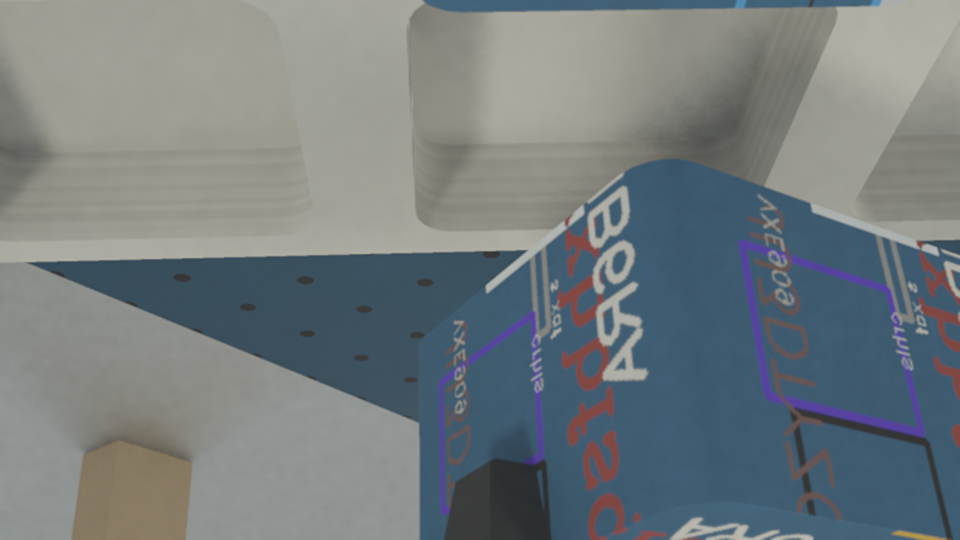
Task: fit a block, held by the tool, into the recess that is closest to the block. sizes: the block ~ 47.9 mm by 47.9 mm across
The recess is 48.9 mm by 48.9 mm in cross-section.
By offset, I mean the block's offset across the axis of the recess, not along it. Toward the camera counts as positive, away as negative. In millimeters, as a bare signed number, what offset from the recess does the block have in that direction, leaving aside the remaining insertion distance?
0.7
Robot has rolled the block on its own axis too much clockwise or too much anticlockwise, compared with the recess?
clockwise
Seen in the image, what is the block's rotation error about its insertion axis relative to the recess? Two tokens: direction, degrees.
clockwise 29.3
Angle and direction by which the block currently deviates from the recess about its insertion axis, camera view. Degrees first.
29.3° clockwise
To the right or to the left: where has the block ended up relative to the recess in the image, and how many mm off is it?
To the right, 7.0 mm
